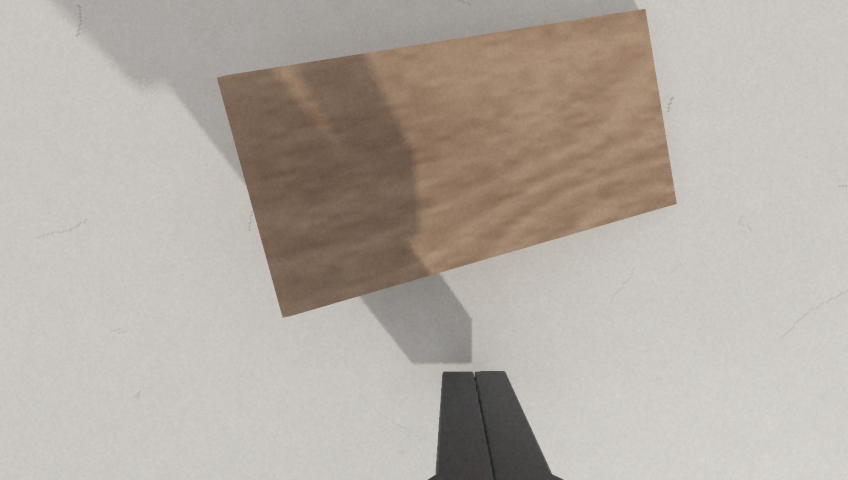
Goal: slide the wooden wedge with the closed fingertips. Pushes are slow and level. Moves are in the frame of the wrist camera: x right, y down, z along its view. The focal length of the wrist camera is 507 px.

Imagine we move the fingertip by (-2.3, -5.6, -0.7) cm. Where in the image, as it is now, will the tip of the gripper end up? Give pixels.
(384, 183)

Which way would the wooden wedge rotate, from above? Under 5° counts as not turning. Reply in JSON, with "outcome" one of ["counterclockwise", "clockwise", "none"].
{"outcome": "clockwise"}

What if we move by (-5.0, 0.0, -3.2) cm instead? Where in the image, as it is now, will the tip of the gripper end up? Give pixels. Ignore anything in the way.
(246, 442)
